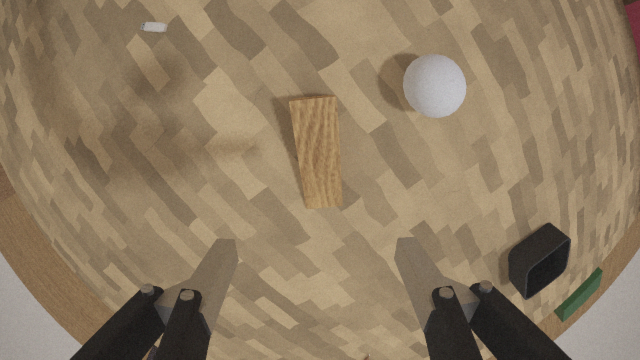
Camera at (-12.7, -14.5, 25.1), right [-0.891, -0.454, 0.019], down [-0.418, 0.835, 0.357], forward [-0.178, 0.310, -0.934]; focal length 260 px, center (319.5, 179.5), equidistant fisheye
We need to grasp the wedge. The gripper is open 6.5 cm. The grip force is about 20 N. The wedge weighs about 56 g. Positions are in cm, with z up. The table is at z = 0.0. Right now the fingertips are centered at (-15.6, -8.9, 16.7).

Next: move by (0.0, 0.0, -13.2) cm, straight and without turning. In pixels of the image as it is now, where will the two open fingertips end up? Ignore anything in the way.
(277, 158) and (352, 158)

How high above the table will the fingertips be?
3.5 cm

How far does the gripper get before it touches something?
All the way
